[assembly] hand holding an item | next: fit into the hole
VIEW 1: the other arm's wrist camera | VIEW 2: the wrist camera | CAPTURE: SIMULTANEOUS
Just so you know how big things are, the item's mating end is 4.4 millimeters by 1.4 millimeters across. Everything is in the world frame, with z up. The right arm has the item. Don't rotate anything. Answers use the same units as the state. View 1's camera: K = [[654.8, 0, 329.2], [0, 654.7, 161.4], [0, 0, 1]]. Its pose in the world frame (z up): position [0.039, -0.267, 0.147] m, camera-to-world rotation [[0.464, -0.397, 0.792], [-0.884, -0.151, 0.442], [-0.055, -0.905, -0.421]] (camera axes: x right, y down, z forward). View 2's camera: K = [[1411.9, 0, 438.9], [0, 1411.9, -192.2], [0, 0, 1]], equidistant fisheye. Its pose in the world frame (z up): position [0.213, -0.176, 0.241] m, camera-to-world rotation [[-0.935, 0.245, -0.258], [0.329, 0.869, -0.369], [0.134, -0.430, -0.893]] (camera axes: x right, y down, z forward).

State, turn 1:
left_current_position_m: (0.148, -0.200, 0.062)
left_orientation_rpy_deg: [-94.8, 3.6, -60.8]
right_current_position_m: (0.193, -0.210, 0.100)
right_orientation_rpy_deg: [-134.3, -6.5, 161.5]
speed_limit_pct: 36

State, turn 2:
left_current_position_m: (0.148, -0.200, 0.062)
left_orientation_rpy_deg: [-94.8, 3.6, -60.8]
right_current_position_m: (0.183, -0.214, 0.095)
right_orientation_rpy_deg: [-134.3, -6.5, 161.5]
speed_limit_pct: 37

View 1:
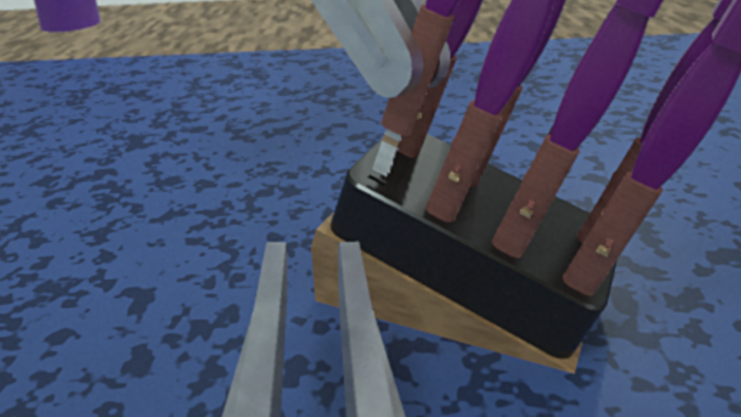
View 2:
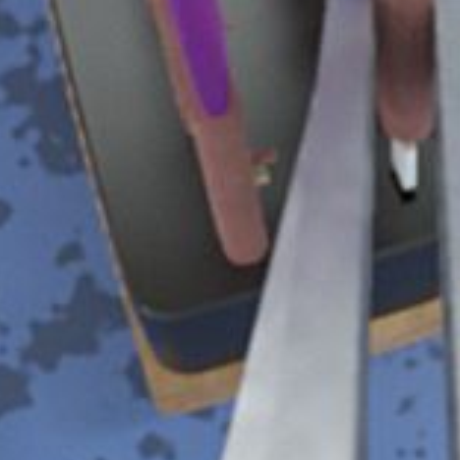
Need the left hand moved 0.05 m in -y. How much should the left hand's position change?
(0.000, -0.050, 0.000)
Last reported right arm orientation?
[-134.3, -6.5, 161.5]
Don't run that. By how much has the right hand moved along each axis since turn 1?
(-0.010, -0.004, -0.005)
